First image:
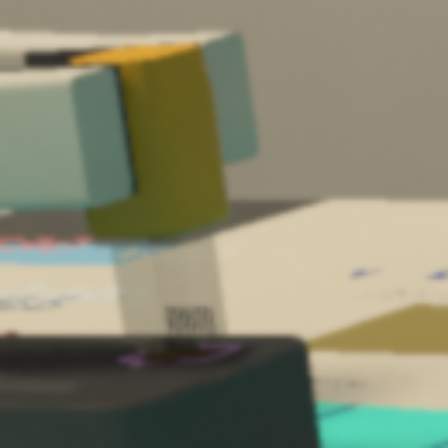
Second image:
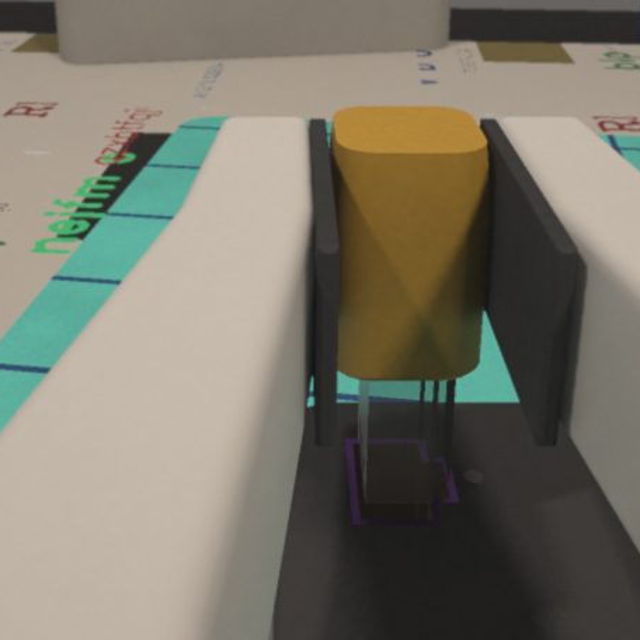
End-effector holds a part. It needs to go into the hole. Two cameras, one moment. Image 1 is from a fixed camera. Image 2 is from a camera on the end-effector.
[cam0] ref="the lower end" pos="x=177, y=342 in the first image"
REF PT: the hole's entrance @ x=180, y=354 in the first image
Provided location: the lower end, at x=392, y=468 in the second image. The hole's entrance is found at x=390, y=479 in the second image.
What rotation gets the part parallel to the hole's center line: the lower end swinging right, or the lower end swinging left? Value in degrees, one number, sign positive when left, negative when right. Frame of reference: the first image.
0
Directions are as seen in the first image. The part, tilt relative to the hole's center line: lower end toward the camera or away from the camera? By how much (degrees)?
0°
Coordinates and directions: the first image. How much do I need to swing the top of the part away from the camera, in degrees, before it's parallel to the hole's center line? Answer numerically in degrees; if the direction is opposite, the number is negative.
0
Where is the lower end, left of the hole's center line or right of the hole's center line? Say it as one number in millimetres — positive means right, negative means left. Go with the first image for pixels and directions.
-0.2
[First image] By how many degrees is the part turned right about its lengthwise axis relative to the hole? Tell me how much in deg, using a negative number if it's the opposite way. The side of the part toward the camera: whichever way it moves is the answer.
0
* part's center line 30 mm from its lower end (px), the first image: x=143, y=109
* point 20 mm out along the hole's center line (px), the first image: x=157, y=199
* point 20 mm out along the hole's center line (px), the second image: x=397, y=309
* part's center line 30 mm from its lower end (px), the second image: x=404, y=200
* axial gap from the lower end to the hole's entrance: 1.5 mm
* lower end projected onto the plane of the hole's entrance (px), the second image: x=392, y=480
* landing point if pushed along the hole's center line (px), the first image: x=178, y=354
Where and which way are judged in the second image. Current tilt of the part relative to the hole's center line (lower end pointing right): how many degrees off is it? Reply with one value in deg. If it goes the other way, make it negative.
0
